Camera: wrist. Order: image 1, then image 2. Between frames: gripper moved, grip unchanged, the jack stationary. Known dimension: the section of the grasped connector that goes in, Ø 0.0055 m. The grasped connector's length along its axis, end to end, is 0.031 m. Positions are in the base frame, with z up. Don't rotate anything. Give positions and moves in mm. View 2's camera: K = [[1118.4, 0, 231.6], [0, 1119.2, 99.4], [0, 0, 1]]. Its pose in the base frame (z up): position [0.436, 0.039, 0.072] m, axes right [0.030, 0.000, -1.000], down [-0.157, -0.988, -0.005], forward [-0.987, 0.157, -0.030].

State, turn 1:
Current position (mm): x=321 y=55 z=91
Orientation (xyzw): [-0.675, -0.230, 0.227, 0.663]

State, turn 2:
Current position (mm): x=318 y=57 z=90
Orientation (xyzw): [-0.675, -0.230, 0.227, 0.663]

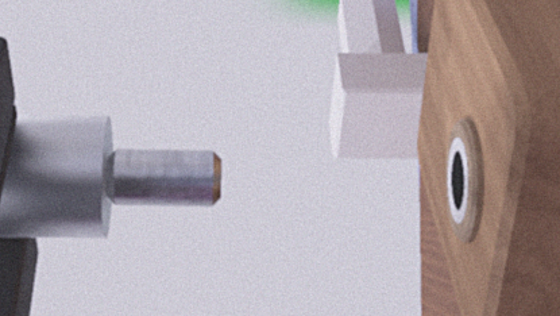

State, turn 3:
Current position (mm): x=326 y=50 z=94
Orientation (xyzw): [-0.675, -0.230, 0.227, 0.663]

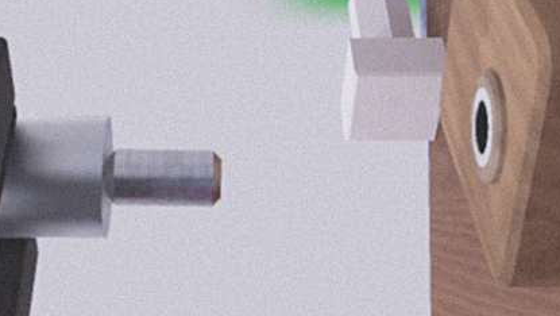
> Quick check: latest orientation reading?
[-0.675, -0.230, 0.227, 0.663]
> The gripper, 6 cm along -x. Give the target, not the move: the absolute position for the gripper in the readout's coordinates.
x=266 y=50 z=94
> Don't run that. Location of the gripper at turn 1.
x=321 y=55 z=91
